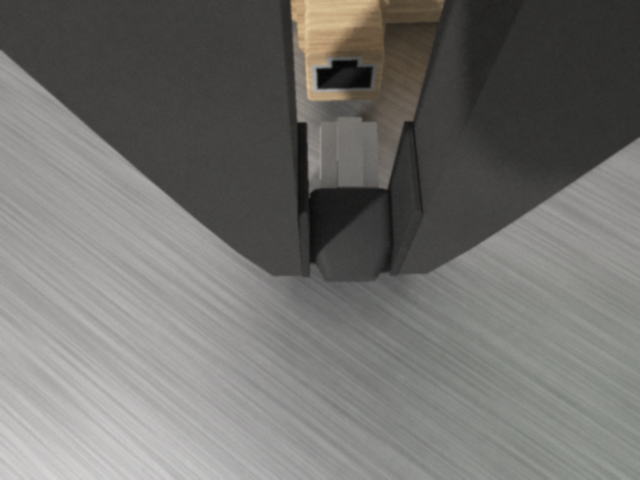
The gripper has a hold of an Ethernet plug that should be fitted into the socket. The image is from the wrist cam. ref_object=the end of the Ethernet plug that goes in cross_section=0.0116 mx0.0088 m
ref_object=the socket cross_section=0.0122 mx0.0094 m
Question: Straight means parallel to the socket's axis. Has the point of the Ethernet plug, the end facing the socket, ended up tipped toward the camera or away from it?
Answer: Toward the camera
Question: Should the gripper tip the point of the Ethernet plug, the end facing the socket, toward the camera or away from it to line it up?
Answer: Away from it
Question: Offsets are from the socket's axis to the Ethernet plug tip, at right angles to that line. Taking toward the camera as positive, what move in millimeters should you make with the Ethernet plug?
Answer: 1.2 mm
